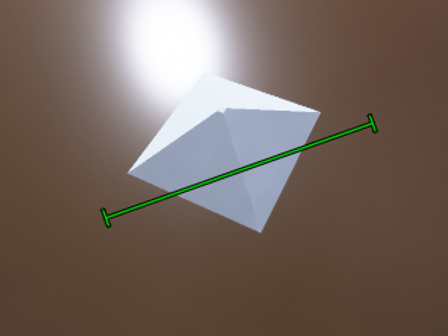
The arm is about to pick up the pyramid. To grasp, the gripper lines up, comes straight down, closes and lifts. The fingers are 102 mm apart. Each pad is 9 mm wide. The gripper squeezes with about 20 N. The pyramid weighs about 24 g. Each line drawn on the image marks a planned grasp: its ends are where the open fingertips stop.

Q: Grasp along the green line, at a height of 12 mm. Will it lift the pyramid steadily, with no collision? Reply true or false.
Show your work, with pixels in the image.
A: Open fingertips: (105, 218) and (372, 123)
Way in: clear.
The fingers overlap it by 1 mm from their tips.
They meet a corner or a slope.
That's too steep for friction to hold.
Answer: false
